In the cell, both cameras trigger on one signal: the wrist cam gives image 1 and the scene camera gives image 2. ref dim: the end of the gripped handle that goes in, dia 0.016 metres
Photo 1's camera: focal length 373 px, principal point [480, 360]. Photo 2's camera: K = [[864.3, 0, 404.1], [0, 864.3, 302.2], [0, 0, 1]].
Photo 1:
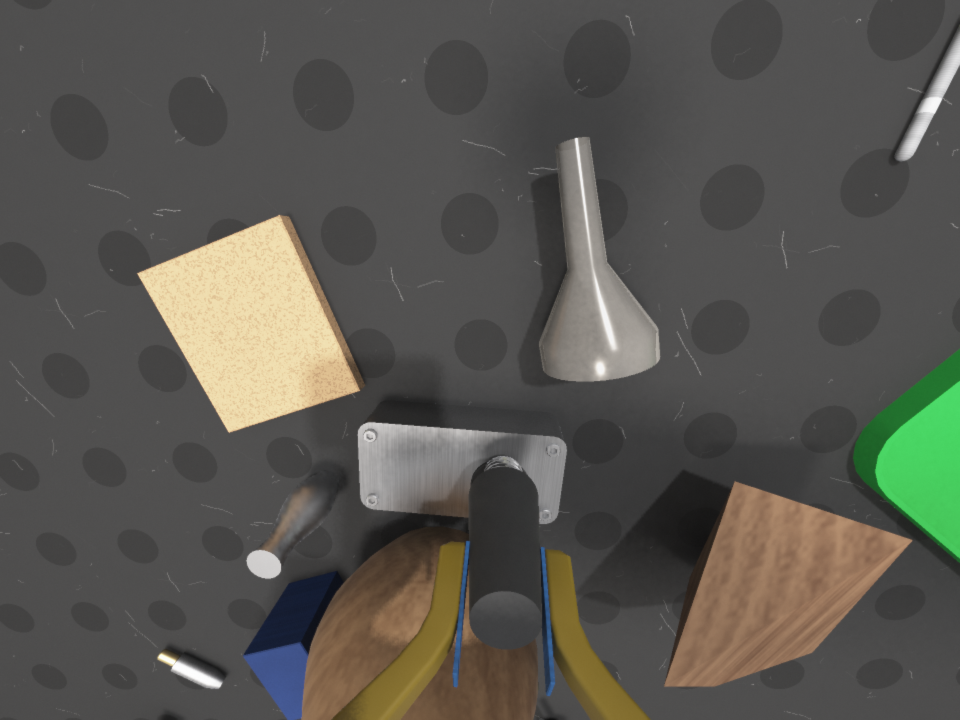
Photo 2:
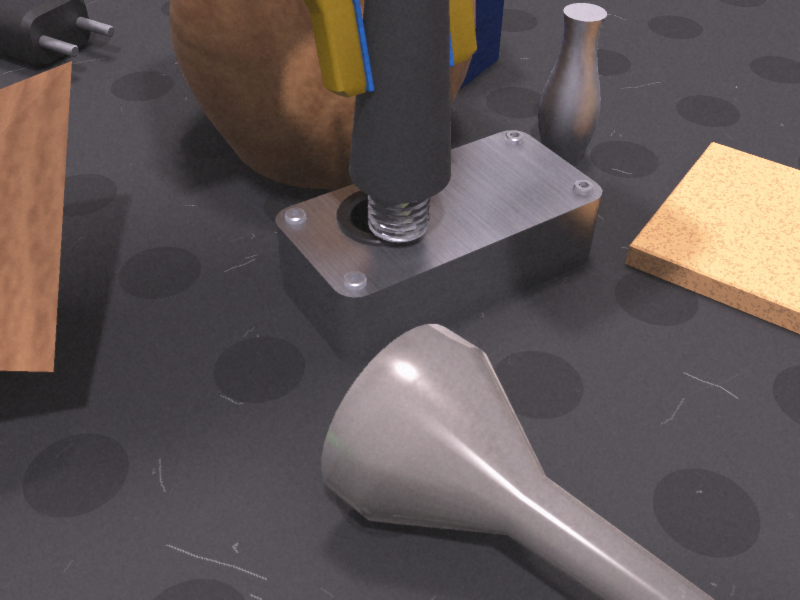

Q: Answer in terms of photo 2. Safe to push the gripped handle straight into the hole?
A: Not yet. Swing the gripped handle's tail end 2° to the far side, pivoting on its tip. Shift the gripped handle 4.0 mm left and 7.0 mm to the far side. Then slide it straight in.
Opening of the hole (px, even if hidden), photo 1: [500, 487]
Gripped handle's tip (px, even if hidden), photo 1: [502, 472]
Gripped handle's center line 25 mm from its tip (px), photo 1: [503, 512]
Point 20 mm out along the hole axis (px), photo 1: [500, 521]
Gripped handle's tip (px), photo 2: [398, 223]
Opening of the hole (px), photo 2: [382, 212]
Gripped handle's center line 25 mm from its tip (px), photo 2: [401, 141]
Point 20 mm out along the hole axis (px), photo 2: [382, 147]
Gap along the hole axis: 1.7 mm
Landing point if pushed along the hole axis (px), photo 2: [397, 229]
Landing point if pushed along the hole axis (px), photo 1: [502, 470]

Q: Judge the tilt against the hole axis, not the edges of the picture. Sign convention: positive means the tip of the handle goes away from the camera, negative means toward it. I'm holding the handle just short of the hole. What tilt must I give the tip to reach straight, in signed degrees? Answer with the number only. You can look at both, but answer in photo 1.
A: -2

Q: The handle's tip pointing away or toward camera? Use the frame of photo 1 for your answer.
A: away
